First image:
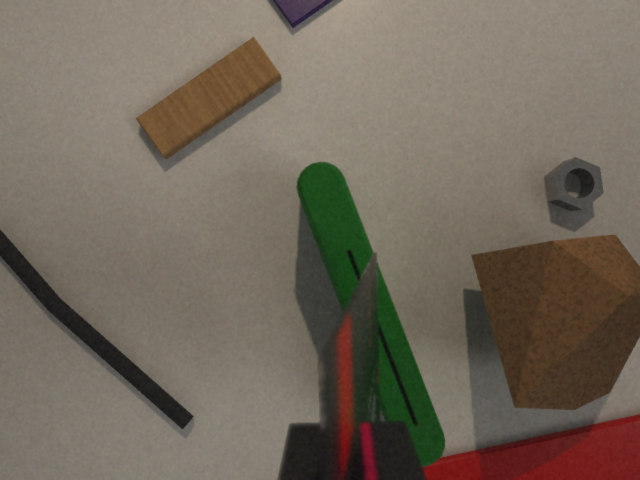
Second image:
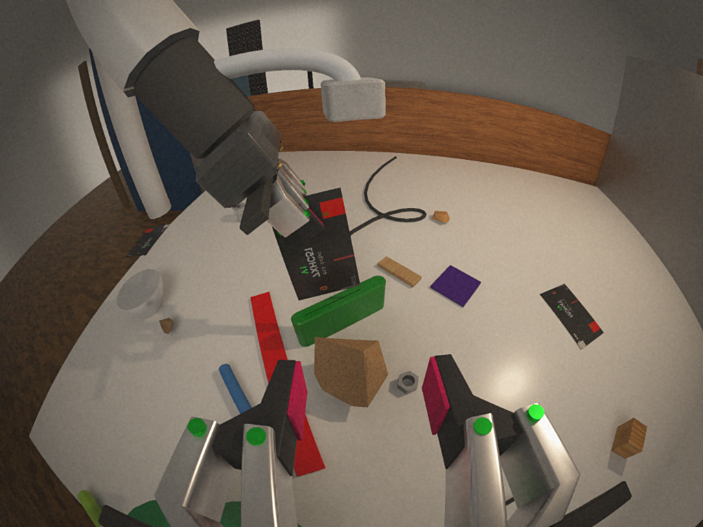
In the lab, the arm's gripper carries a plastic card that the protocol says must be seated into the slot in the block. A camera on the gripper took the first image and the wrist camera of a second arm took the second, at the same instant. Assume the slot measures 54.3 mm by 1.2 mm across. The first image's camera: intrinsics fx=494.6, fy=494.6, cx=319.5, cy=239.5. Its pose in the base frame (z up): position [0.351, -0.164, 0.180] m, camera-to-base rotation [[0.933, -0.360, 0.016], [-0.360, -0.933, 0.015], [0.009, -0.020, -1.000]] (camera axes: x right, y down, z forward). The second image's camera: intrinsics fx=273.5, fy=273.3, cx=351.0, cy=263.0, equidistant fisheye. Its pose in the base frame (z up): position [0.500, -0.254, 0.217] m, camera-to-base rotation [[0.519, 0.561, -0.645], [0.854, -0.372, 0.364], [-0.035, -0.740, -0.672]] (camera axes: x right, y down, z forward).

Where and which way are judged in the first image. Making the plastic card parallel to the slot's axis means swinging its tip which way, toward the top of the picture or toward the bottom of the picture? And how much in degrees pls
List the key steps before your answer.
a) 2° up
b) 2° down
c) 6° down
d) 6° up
Tip at (377, 351)
50 mm back along its center line: (361, 443)
If it were straight, that would be at (414, 412)
The difference has a component of 33.2 px toward the bottom of the picture
At about 5.92 px/mm, that's 33.2 / 5.92 = 5.6 mm
Its back end leans asin(5.6 / 50) = 6° that way, so its tip points toward the top of the picture
So: c

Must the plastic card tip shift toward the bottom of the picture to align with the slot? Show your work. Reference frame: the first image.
Tip at (377, 351), slot at (382, 338)
Gap along the axis ≈ 9.1 mm
Pushed straight in, it lands at (373, 345)
Its miss has a component of 7.2 px toward the bottom of the picture
Scale that way ≈ 3.48 px/mm
Offset = 7.2 / 3.48 = 2.1 mm
So: no

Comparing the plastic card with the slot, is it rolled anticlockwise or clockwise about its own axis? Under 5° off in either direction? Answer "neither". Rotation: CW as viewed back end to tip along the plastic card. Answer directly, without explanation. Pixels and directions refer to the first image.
clockwise

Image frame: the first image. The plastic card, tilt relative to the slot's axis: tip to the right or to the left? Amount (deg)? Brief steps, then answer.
Tip at (377, 351)
50 mm back along its center line: (361, 443)
If it were straight, that would be at (414, 412)
The difference has a component of 51.9 px to the left
At about 5.87 px/mm, that's 51.9 / 5.87 = 8.8 mm
Its back end leans asin(8.8 / 50) = 10° that way, so its tip points to the right
So: 10° right
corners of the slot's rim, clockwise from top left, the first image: (347, 254), (351, 253), (417, 421), (413, 423)
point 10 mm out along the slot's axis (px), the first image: (387, 344)
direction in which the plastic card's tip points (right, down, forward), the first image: [0.17, -0.09, 0.98]
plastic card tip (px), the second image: (329, 293)
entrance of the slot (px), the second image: (333, 301)
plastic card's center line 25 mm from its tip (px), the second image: (322, 268)
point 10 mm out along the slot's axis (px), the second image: (332, 294)
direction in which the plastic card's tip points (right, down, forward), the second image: [0.18, 0.82, 0.54]
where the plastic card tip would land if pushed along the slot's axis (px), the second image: (330, 299)
